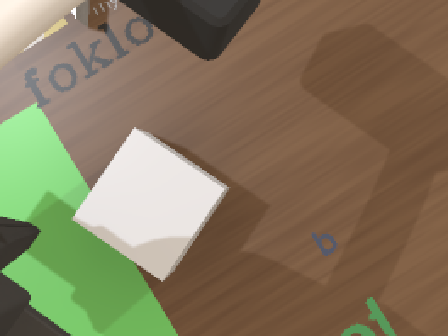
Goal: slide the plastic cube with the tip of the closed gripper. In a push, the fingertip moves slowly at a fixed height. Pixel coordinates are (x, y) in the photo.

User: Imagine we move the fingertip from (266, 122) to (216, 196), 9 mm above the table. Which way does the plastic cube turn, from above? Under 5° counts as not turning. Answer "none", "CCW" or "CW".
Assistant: CW
